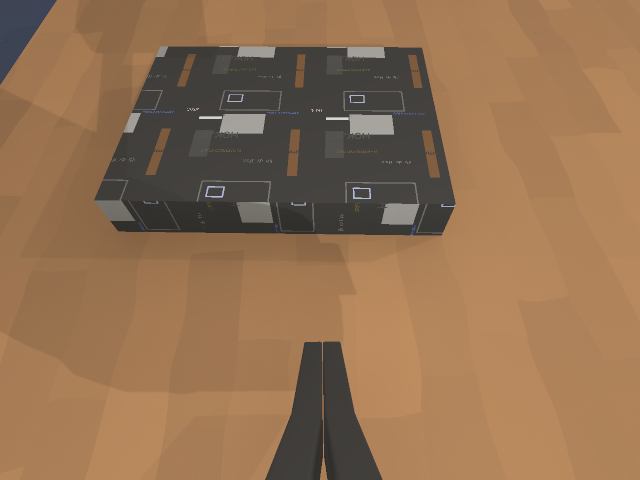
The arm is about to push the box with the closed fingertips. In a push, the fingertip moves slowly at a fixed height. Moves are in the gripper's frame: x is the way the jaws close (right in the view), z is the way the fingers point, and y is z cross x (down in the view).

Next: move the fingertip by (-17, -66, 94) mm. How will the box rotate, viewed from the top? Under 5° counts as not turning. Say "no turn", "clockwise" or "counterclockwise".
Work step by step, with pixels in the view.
The push goes from (322, 362) to (283, 108).
In the view, it goes mostly up.
The center of mass is at (285, 130). Projected to the push's height, it's at (284, 120).
The push's line passes through the center of mass.
Pushing up, through the center of mass, slides it with almost no turn.
Answer: no turn

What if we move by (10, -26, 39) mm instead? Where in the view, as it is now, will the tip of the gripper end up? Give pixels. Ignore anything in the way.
(348, 233)

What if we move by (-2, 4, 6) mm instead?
(316, 360)

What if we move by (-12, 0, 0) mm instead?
(281, 363)
